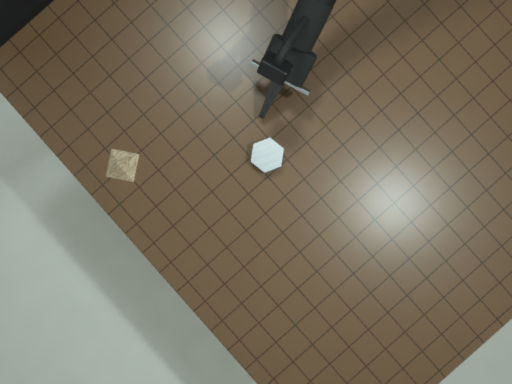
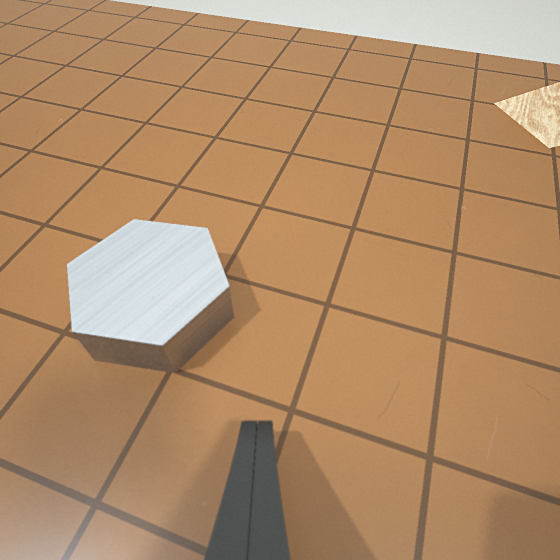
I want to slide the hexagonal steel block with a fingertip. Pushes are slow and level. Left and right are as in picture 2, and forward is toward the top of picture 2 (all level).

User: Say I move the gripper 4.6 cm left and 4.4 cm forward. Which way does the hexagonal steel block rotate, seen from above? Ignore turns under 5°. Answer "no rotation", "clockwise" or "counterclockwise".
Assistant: clockwise
